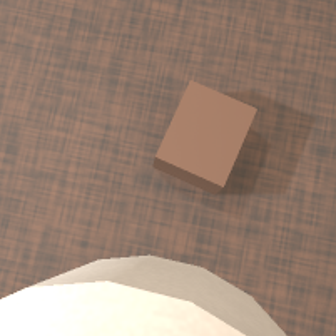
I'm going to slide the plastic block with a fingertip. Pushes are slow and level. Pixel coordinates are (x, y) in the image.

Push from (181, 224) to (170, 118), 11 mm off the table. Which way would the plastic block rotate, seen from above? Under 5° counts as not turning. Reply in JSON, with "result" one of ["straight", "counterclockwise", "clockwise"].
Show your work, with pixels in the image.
In the image, it goes mostly up.
The center of mass is at (203, 139).
The push's line passes left of the center of mass.
Pushing up, left of the center of mass, turns it clockwise.
Answer: {"result": "clockwise"}
